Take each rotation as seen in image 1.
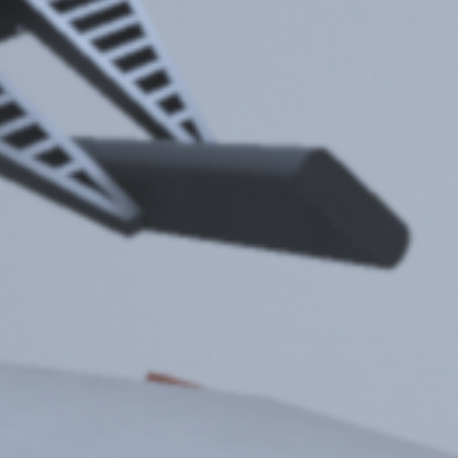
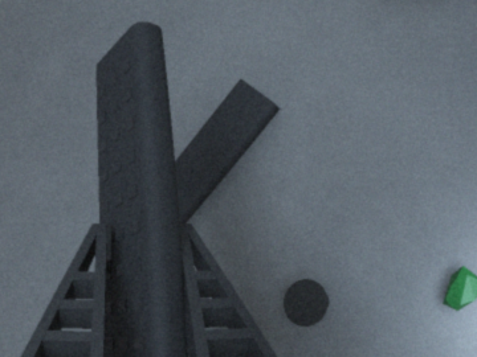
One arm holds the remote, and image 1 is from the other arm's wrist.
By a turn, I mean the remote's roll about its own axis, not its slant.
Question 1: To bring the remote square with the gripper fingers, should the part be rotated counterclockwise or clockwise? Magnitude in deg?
Clockwise, 29°
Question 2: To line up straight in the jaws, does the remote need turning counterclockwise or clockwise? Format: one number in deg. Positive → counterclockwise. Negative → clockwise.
-29
